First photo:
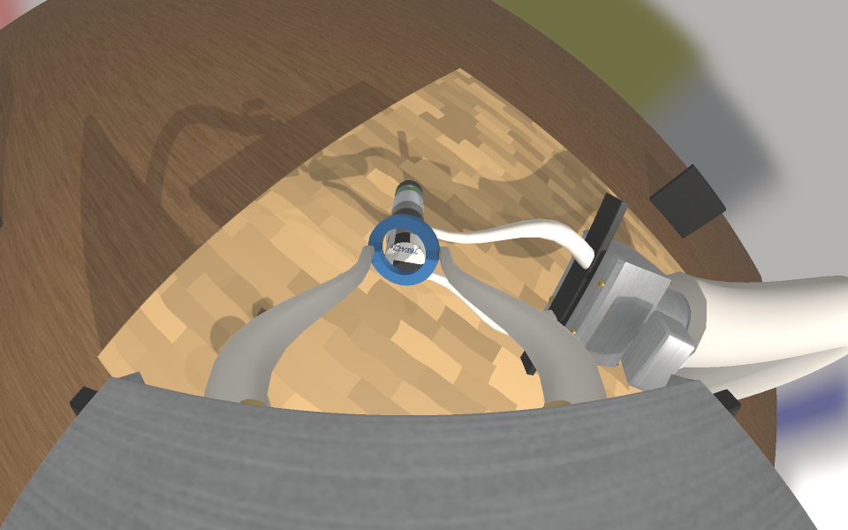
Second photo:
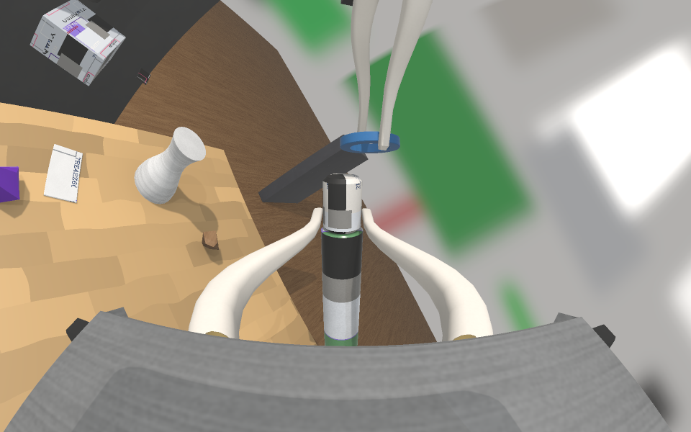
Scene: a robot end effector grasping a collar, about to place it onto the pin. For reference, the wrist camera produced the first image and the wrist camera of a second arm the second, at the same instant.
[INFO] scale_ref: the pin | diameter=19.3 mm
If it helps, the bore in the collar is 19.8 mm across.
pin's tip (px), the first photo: (404,263)
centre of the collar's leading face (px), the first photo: (405,248)
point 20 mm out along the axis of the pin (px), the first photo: (403,284)
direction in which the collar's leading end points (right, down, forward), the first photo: [0.26, -0.38, 0.89]
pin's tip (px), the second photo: (342,176)
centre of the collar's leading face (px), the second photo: (370,147)
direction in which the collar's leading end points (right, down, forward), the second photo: [0.01, 1.00, 0.04]
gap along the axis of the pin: 14 mm
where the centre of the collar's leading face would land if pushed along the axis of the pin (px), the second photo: (369,175)
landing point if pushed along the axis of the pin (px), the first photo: (406,235)
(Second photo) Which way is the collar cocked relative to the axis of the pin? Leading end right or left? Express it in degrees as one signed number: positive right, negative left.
2
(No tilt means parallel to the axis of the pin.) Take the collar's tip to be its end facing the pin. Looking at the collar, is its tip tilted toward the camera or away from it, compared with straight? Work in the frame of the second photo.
toward
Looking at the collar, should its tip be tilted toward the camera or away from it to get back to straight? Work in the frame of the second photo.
away
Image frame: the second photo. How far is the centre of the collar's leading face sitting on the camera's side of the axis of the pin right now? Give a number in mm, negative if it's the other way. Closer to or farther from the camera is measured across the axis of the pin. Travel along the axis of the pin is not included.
-4
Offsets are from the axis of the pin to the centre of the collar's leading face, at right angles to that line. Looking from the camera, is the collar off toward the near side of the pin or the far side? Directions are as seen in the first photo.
Near side
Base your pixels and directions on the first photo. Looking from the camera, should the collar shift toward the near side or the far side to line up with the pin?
Far side
